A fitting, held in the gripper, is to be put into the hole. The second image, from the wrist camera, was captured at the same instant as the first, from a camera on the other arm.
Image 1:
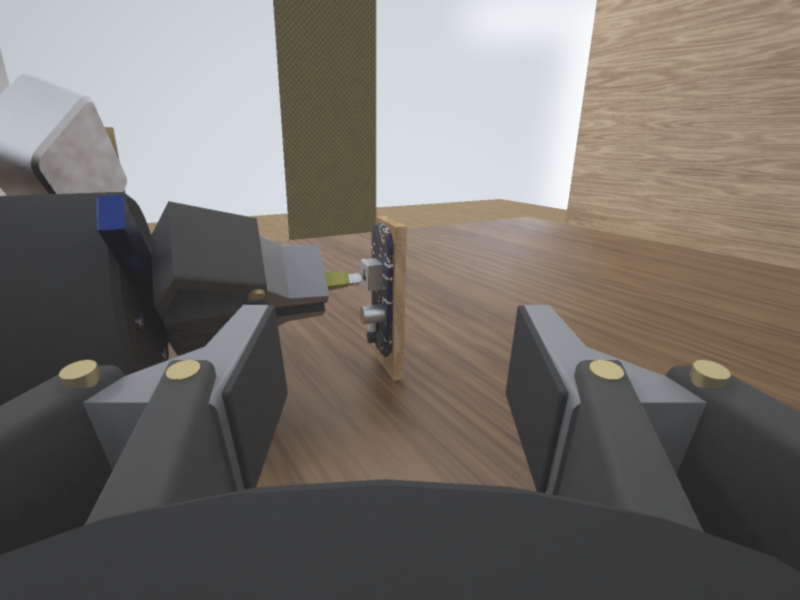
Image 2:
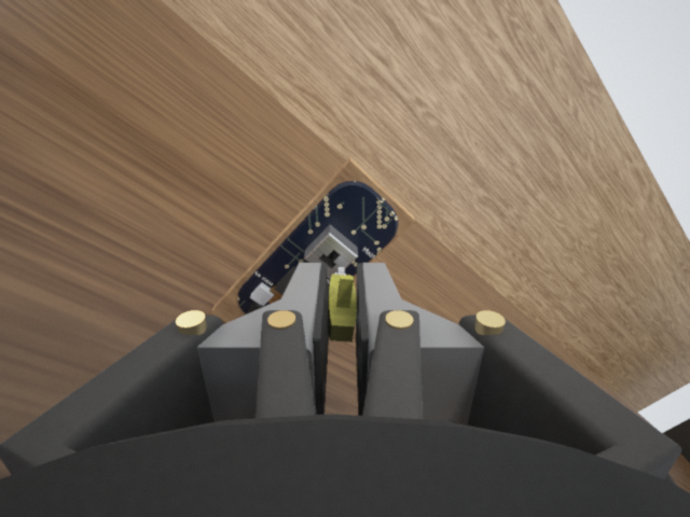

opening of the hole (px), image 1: (364,274)
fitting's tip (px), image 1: (360,278)
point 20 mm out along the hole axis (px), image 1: (317,278)
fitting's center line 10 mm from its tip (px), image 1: (337,280)
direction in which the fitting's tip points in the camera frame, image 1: [0.93, -0.11, 0.35]
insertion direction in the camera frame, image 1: [0.94, -0.10, 0.33]
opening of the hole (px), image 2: (331,258)
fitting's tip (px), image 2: (340,271)
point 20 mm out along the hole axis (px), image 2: (329,297)
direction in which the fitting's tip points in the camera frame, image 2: [-0.02, -0.47, 0.88]
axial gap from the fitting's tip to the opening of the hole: 0.26 cm
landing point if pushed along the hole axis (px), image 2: (340,266)
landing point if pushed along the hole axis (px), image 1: (366,278)

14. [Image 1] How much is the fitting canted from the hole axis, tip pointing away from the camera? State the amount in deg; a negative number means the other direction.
+1

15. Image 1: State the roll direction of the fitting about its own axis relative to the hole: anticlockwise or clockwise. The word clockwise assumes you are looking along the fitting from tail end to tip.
anticlockwise

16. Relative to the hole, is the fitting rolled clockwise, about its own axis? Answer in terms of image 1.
no

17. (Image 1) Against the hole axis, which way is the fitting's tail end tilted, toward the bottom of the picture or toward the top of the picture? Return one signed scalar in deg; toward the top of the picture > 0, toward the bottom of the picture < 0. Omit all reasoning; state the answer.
0

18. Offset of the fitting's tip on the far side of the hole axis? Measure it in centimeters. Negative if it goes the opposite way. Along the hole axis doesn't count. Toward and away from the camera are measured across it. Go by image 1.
-0.36

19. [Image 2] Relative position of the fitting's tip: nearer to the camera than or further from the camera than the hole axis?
further

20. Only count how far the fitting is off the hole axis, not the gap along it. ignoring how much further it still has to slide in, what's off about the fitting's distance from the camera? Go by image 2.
it's too far

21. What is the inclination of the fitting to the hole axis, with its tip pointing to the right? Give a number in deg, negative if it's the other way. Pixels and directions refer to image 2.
-1

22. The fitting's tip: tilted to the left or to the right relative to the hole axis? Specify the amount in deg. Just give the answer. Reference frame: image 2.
left, 1 degree
